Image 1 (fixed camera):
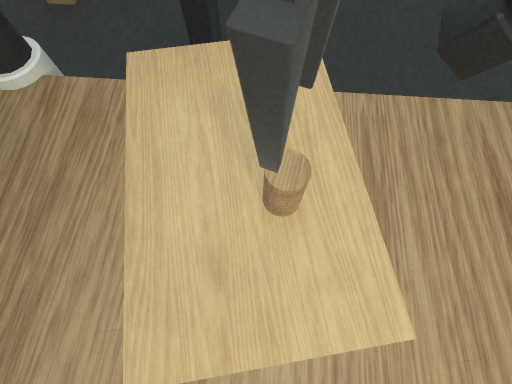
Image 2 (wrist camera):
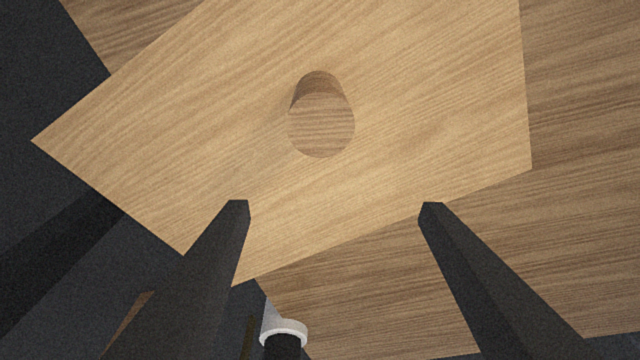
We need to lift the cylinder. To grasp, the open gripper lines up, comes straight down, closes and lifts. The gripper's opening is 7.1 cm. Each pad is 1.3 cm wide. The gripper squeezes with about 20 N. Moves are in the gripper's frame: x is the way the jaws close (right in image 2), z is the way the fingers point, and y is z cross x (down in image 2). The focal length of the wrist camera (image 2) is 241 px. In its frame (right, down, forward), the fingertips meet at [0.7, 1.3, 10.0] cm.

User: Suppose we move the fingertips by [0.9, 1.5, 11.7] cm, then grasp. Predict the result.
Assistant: A finger catches its edge, and pushes it aside.

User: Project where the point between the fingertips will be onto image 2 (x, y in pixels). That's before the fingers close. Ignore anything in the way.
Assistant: [335, 135]

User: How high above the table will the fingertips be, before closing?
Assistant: 4.2 cm

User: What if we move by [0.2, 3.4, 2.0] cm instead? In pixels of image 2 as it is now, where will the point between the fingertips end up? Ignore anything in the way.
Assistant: [333, 233]

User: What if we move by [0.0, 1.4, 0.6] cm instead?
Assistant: [333, 224]

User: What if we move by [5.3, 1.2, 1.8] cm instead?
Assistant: [435, 206]

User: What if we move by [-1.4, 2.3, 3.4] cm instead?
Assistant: [305, 202]
